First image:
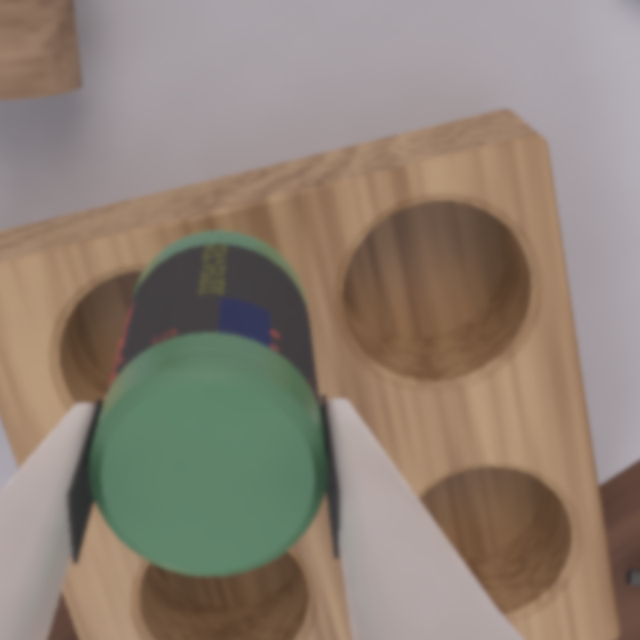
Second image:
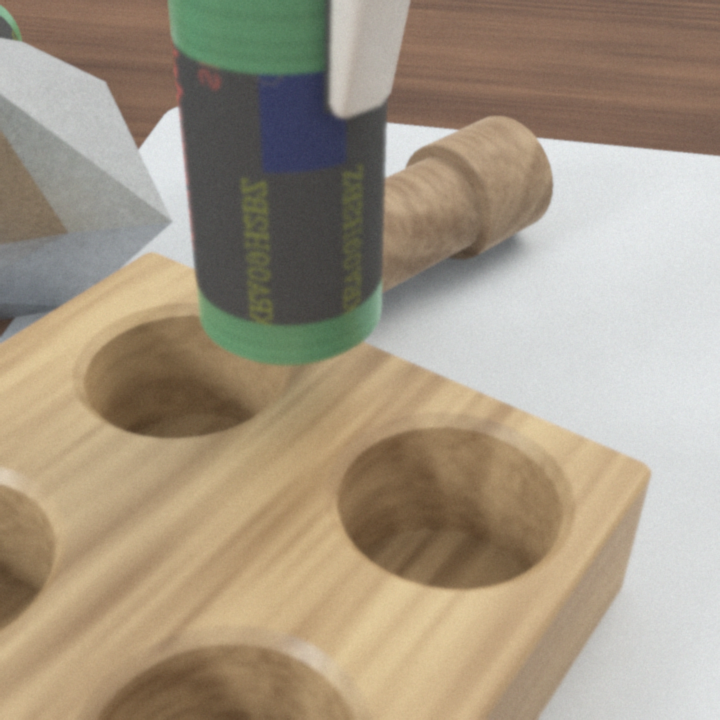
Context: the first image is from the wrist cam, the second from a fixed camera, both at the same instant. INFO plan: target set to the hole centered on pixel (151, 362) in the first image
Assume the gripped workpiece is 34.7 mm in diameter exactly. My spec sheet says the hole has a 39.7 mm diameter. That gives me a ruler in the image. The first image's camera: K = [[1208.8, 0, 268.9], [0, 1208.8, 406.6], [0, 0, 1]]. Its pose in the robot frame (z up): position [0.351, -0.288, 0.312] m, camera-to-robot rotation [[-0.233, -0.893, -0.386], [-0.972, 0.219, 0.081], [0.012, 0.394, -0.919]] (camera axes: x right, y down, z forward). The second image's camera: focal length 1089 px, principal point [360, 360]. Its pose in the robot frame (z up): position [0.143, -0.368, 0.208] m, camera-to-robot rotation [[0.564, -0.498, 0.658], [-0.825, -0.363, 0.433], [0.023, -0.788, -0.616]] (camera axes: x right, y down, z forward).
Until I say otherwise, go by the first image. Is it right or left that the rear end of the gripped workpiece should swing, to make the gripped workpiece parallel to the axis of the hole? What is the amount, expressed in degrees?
0 deg

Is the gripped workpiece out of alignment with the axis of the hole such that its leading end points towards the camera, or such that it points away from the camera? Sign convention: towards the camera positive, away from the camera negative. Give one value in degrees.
1

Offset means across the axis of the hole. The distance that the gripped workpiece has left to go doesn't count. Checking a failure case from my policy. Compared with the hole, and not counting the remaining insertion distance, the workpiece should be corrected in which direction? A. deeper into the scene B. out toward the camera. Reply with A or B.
A

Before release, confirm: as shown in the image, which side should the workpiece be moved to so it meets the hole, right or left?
Left
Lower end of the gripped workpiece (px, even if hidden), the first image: [220, 313]
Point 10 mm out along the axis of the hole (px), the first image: [147, 380]
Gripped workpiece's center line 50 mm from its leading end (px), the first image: [212, 419]
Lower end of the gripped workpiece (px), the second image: [290, 316]
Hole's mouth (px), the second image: [183, 365]
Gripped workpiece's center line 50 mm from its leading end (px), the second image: [282, 70]
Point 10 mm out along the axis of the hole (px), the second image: [180, 324]
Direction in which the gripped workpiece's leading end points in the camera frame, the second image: [-0.01, 0.78, 0.62]
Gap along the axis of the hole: 13.1 mm
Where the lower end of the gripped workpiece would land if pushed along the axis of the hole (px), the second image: [291, 369]
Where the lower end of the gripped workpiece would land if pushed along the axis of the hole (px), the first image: [221, 292]
